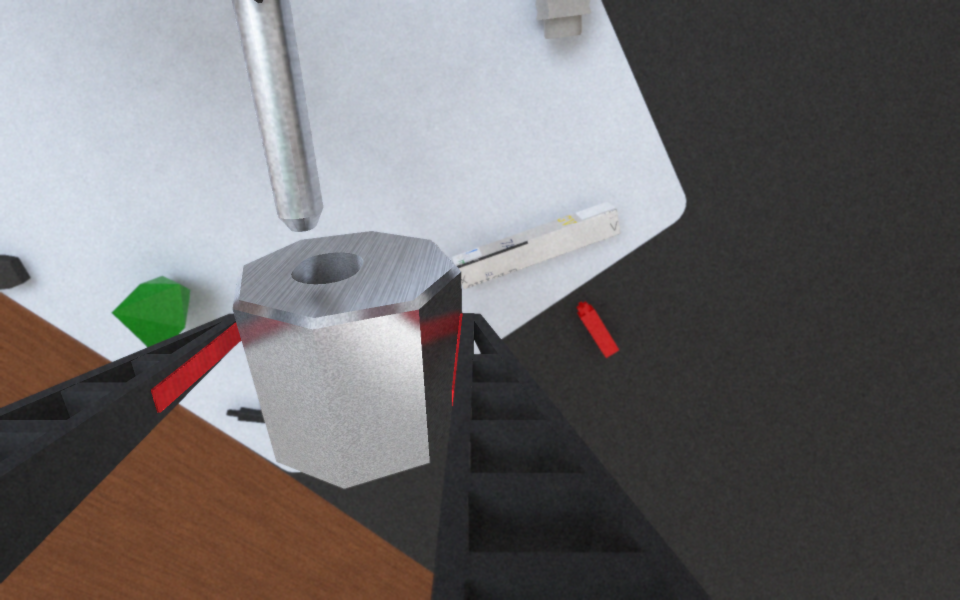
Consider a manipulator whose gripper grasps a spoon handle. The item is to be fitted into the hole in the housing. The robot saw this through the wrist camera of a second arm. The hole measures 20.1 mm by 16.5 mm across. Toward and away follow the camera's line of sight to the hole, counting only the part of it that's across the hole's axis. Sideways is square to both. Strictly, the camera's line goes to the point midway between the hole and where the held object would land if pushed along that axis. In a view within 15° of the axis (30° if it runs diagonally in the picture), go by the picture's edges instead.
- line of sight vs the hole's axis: 68 deg
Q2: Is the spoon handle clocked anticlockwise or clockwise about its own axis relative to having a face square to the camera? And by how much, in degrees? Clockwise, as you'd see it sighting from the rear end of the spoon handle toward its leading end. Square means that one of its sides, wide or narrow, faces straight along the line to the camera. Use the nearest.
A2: clockwise, 23 deg
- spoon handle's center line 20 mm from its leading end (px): (288, 142)
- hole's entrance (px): (328, 267)
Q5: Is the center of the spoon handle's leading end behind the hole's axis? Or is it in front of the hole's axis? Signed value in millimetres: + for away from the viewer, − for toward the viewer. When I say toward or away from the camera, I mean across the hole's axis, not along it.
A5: 4
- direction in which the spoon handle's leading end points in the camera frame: [0.00, 0.89, 0.46]
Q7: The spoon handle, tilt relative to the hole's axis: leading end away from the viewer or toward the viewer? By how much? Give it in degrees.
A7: 0 deg
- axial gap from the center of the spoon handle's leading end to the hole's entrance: 10 mm
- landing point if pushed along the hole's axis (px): (310, 263)
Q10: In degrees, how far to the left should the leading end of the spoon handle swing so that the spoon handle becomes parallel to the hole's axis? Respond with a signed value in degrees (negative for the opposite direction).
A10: 0
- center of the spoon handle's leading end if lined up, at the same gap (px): (322, 229)
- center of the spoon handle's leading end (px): (303, 226)
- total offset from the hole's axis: 6 mm
